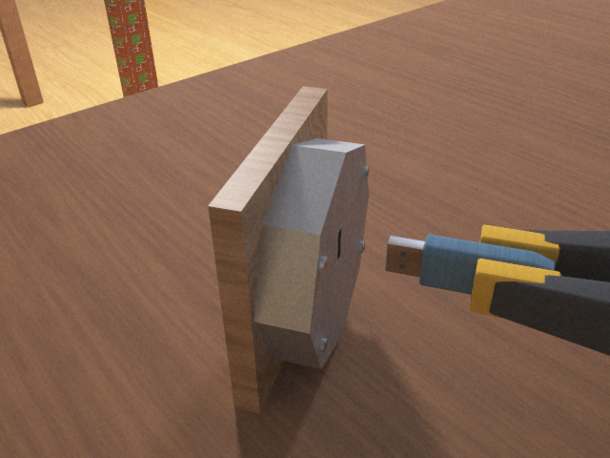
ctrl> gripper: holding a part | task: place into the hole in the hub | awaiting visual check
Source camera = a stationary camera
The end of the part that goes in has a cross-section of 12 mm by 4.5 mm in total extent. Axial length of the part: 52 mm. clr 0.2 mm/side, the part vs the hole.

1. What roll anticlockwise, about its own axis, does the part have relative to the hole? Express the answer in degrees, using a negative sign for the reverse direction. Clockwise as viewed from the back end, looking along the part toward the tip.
0

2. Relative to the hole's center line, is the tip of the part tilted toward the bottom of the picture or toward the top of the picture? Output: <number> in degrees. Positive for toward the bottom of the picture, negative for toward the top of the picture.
0
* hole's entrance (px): [339, 245]
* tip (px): [387, 253]
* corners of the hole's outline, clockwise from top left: [341, 226], [340, 255], [337, 263], [337, 234]
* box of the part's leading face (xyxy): [384, 235, 389, 271]
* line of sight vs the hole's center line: 79°
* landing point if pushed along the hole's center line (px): [339, 244]
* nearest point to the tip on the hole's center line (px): [387, 253]
